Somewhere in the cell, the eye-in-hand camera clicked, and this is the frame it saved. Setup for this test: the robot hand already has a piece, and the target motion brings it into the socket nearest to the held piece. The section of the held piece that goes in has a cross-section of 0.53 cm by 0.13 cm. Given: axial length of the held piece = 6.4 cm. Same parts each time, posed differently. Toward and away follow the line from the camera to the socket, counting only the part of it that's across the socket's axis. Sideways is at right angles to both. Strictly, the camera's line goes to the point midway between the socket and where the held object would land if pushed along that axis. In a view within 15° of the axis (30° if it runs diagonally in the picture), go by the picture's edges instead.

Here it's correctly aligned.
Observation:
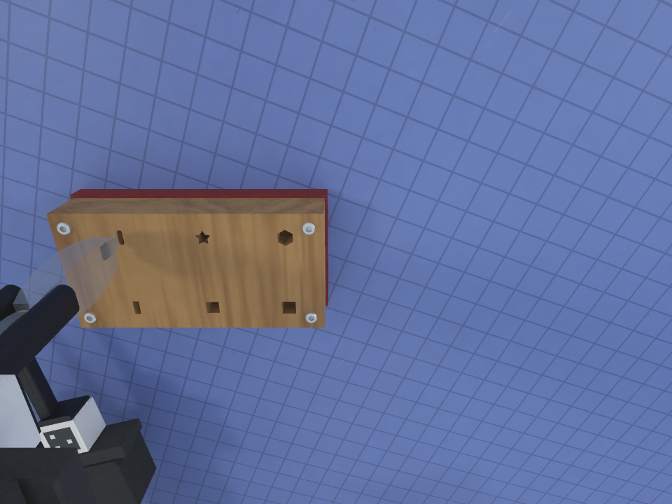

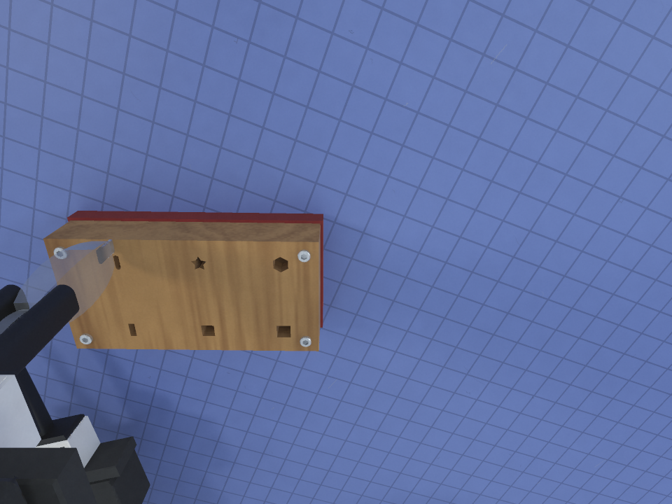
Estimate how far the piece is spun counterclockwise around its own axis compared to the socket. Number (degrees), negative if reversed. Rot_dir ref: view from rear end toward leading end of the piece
1
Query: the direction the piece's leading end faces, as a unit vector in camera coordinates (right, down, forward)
[-0.05, -0.40, 0.92]
